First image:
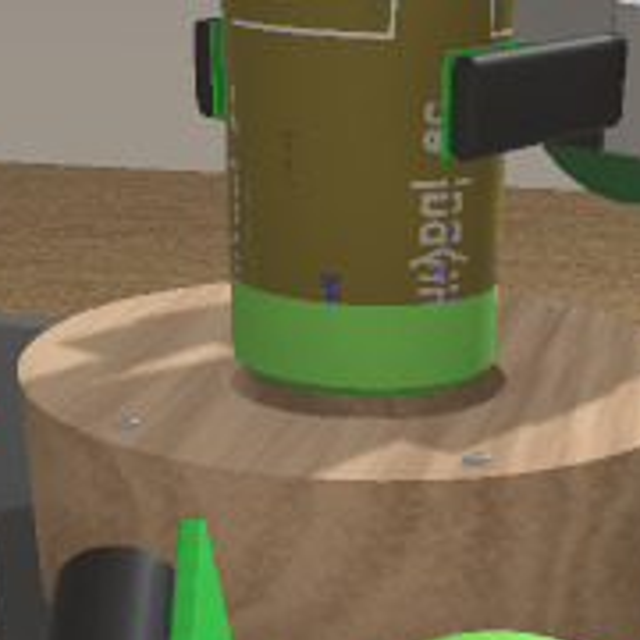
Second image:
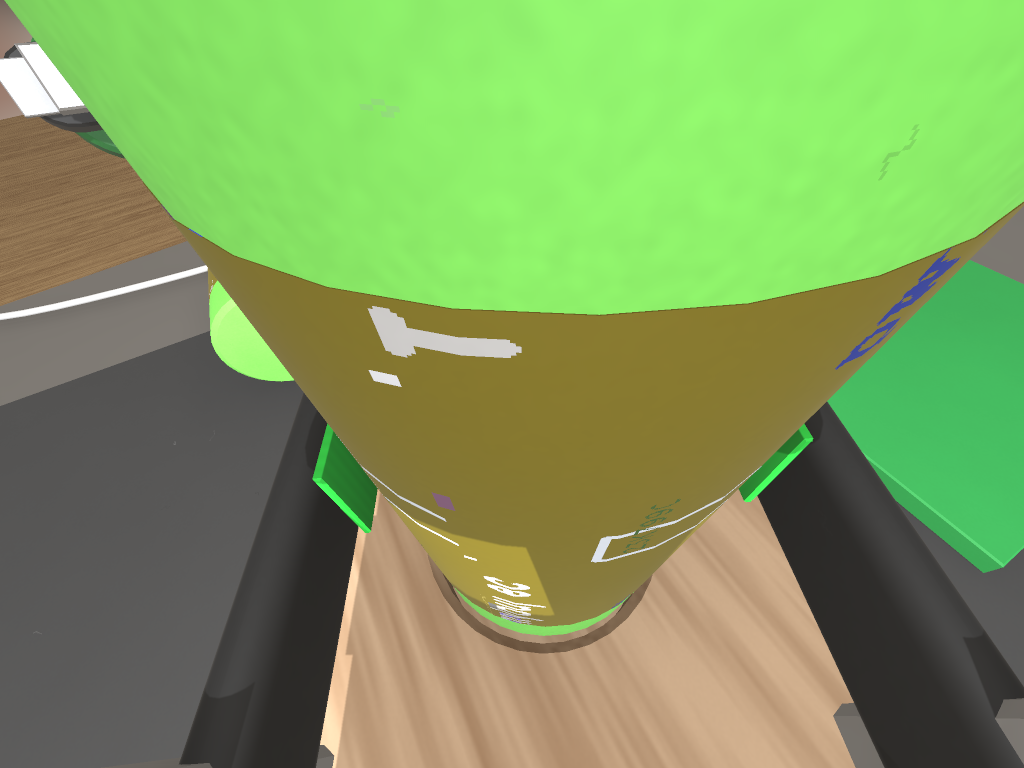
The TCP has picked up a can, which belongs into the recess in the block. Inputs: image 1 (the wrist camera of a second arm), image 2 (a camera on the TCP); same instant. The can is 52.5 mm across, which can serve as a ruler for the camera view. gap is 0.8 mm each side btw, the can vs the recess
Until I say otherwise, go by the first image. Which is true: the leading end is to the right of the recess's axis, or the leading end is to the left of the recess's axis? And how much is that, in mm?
left, 0.2 mm
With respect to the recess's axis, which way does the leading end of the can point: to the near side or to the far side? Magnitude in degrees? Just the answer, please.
near side, 1°
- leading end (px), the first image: (363, 361)
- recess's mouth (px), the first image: (364, 374)
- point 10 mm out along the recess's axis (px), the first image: (364, 324)
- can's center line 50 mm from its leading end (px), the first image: (367, 88)
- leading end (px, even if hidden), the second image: (540, 513)
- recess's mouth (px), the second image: (539, 516)
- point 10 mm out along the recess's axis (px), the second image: (539, 501)
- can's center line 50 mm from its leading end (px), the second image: (545, 396)
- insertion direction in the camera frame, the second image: [0.05, 0.62, 0.79]
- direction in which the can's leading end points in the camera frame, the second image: [0.04, 0.60, 0.80]
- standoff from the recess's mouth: 2.6 mm
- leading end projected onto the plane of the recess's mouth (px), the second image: (540, 516)
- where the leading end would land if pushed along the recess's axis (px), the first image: (363, 374)
